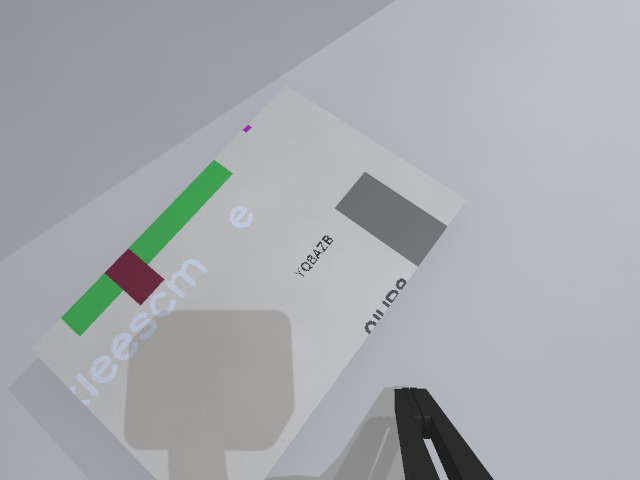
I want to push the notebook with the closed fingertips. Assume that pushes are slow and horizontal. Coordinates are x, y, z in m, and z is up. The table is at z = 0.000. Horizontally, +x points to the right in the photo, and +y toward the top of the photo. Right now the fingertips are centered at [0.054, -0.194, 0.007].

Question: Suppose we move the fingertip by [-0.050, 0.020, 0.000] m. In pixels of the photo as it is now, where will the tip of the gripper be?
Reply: [258, 333]

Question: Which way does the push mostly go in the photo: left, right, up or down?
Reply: left

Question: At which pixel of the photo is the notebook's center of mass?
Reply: [261, 275]

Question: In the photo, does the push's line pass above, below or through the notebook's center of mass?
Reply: Below it

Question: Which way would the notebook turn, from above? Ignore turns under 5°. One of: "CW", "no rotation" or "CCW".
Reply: CW
